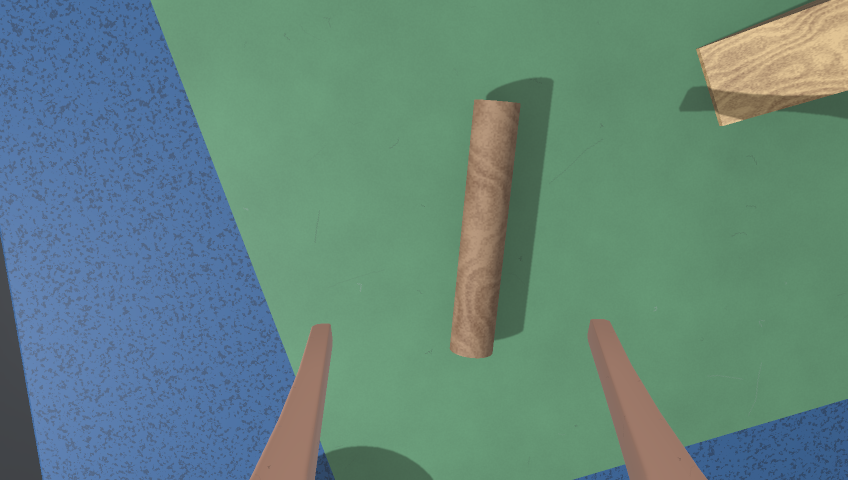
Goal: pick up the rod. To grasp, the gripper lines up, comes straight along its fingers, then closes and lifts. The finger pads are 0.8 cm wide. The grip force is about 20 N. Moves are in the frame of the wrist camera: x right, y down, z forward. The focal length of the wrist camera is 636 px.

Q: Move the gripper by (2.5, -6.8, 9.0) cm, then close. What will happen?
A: It's held firmly, and lifts cleanly.
